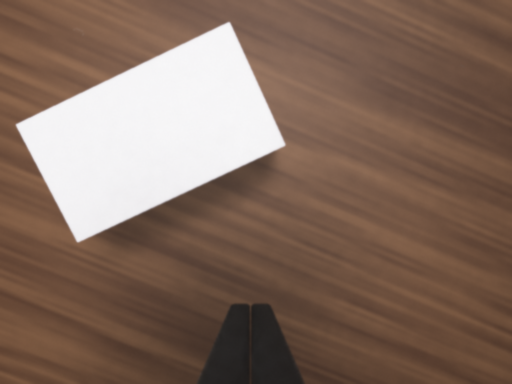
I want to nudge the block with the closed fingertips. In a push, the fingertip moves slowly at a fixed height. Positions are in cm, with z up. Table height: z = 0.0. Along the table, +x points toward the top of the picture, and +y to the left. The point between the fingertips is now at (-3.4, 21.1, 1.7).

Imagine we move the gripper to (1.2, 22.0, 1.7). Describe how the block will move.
It slides, and turns counterclockwise by about 30° (seen from above).

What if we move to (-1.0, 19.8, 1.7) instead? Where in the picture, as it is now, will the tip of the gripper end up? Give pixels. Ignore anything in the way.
(304, 216)

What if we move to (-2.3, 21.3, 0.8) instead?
(241, 257)
